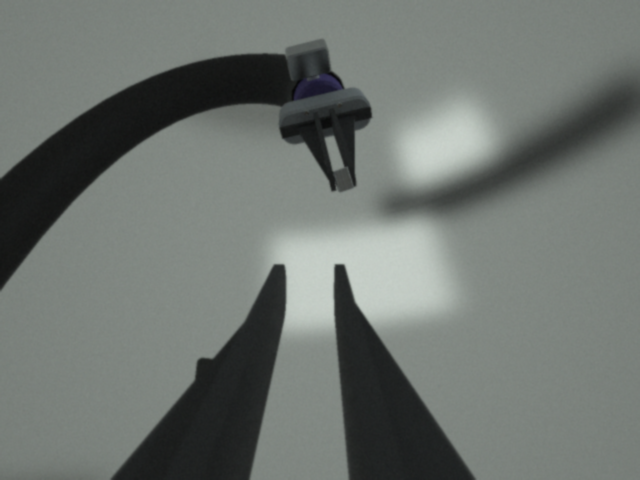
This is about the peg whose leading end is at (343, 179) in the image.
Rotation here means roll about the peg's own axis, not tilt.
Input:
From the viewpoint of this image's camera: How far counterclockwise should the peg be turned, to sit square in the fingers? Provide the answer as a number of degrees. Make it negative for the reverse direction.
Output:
-6

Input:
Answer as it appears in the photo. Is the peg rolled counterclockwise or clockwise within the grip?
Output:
counterclockwise

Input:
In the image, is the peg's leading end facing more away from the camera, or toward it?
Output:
toward
